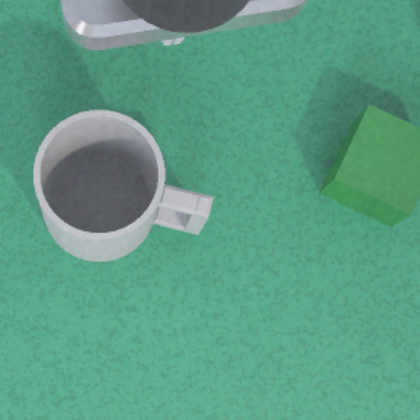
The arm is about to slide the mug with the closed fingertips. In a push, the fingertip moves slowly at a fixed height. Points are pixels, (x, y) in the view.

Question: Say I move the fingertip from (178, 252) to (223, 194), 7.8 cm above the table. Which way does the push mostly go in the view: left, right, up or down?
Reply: up

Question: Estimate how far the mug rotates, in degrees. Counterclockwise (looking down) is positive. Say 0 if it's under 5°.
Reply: 18
